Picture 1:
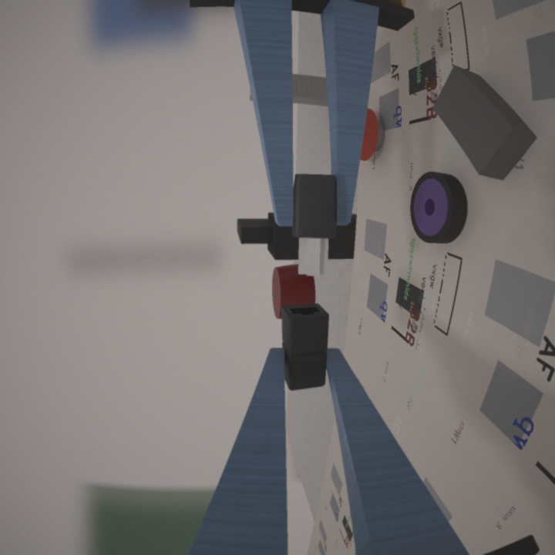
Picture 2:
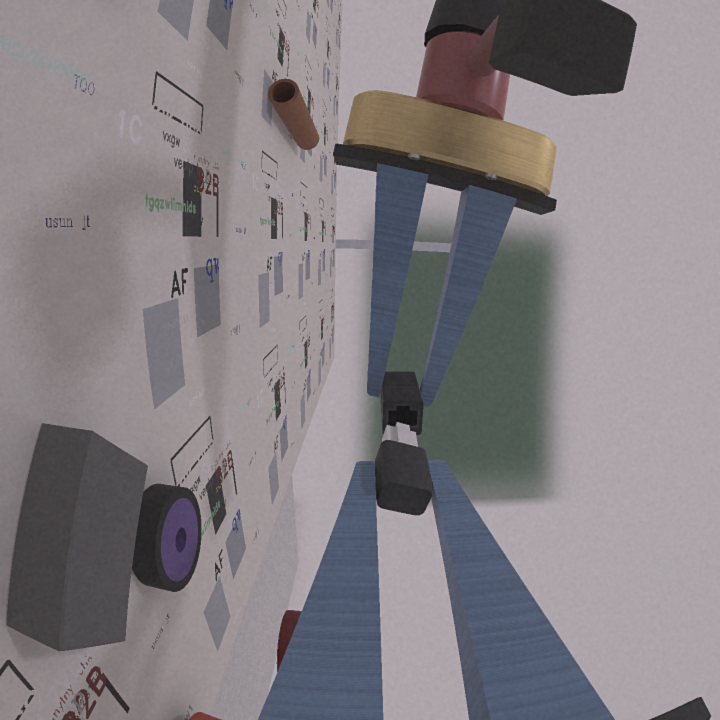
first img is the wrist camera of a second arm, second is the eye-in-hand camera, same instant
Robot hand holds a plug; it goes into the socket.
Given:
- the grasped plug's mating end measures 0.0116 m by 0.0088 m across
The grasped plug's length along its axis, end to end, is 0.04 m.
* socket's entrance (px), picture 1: (304, 310)
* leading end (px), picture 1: (312, 273)
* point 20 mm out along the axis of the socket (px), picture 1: (305, 264)
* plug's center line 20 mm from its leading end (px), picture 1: (313, 224)
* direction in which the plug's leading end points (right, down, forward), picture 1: [-0.01, 0.97, 0.23]
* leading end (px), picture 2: (398, 435)
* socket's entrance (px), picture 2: (402, 418)
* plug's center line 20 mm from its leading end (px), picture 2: (401, 464)
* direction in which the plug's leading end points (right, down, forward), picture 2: [0.04, -0.33, 0.94]
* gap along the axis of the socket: 16.3 mm
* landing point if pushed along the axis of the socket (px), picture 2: (396, 416)
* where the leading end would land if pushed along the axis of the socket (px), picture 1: (311, 310)
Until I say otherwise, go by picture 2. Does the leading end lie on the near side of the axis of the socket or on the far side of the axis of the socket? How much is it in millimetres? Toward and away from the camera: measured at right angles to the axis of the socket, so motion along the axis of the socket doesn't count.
near side, 1.4 mm
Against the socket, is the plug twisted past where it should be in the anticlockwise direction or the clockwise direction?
clockwise
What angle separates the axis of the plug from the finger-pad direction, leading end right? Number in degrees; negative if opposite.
1
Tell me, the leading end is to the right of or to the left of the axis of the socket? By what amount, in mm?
left, 2.6 mm
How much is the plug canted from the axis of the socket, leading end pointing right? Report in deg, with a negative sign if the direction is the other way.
1
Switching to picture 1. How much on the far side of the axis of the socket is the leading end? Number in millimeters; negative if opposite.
-0.1
